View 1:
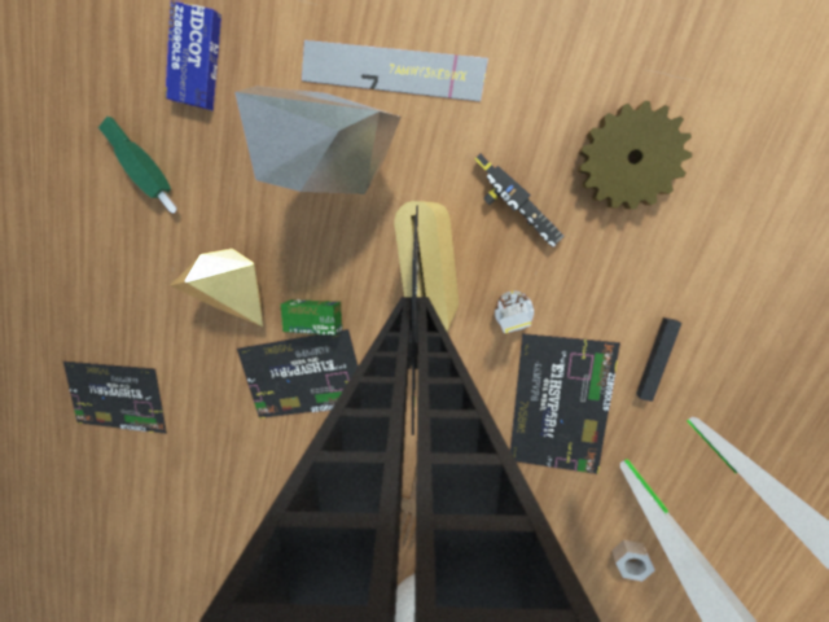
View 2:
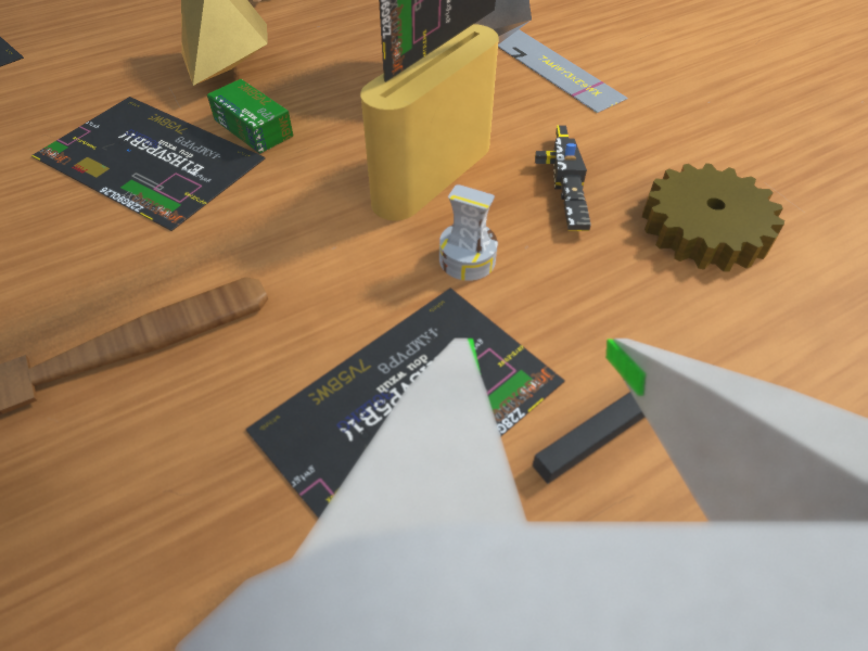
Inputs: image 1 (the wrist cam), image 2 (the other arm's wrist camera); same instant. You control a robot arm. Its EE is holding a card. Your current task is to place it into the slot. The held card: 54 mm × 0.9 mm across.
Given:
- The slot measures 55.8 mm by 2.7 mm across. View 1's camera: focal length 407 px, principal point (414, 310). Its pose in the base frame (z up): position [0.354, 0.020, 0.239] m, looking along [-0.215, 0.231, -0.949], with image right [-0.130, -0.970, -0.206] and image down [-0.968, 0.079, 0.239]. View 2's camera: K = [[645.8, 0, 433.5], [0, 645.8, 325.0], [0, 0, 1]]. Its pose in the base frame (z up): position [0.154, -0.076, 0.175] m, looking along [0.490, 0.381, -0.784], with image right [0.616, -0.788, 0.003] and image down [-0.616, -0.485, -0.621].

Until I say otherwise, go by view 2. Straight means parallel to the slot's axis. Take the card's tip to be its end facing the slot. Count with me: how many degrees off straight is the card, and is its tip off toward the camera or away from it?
14 degrees, away from the camera.
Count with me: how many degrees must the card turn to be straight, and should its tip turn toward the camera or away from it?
14 degrees, toward the camera.
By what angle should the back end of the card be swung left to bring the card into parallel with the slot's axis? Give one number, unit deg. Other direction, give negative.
1
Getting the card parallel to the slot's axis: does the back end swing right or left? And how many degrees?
left, 1 degree
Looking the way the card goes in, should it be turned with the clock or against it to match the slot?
Against it
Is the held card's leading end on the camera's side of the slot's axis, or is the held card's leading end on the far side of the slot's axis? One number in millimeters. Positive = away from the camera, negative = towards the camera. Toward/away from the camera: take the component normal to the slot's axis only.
4.6
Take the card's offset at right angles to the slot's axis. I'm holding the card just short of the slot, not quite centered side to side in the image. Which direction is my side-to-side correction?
Leftward.
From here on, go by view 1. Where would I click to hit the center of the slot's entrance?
(420, 274)
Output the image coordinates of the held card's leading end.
(416, 264)
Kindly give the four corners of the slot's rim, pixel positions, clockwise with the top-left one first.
(410, 215), (415, 214), (430, 330), (425, 330)
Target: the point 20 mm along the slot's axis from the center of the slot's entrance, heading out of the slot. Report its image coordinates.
(411, 281)
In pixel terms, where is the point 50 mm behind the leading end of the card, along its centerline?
(415, 305)
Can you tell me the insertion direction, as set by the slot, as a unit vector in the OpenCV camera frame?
[0.21, -0.24, 0.95]
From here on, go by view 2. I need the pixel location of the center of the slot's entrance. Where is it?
(432, 62)
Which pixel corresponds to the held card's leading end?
(441, 45)
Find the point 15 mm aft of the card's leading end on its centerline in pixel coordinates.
(442, 9)
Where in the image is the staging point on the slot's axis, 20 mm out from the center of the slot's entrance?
(432, 7)
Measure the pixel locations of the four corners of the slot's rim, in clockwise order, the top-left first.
(379, 95), (474, 31), (480, 33), (385, 98)
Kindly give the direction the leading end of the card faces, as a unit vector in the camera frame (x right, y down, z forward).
[-0.02, 0.41, 0.91]
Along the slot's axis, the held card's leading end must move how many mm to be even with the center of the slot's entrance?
4.3 mm
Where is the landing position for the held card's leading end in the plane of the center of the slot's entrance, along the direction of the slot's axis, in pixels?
(440, 56)
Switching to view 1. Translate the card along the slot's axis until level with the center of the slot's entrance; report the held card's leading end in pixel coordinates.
(418, 263)
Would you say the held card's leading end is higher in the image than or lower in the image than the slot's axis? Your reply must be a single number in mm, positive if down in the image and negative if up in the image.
-5.4
